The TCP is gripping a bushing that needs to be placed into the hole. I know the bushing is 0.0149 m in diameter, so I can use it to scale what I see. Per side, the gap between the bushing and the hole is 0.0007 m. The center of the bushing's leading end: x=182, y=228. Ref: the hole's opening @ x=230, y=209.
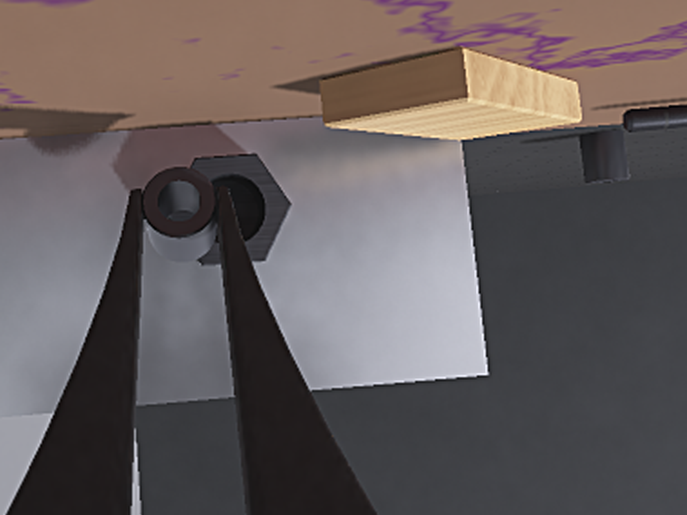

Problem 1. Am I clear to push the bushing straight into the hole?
Not yet. Swing the bushing's rear end 2 degrees right and 17 degrees toward the bottom of the picture, pivoting on its leading end. Move the bushing 11 mm right and 5 mm toward the top of the picture. Then guide it straight in.

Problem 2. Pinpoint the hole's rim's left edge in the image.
x=194, y=209

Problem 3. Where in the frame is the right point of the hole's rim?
x=265, y=209

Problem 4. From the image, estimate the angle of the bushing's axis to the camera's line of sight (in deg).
18

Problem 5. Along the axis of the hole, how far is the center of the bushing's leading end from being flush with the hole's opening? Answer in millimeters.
Unclear when looking along the axis: probably 0 to 12 mm. A side view would help.

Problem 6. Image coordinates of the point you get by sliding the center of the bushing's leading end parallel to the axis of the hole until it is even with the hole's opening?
x=182, y=229
